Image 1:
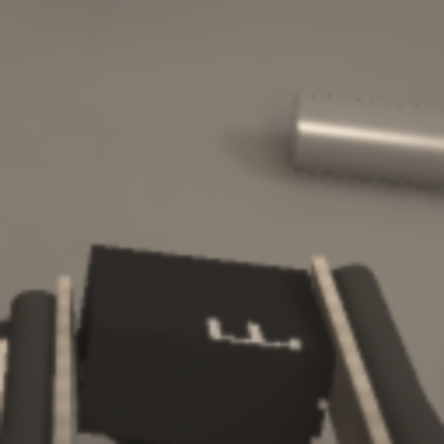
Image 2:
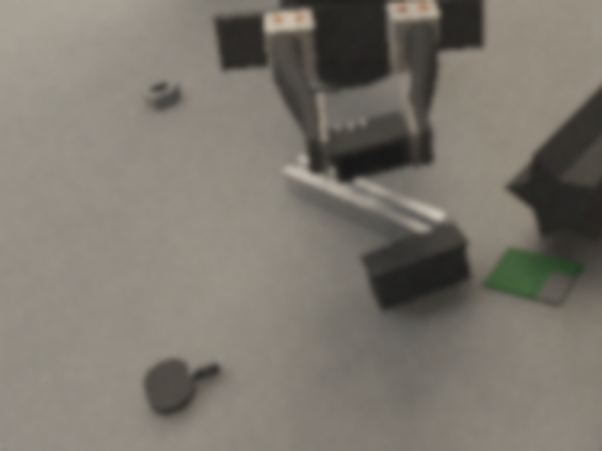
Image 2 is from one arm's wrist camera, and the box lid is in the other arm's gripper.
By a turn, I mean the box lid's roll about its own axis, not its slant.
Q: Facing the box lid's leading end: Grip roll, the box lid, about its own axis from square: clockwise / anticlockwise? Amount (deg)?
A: anticlockwise, 12 degrees

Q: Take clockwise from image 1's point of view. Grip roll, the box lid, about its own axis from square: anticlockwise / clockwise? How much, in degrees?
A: clockwise, 12 degrees
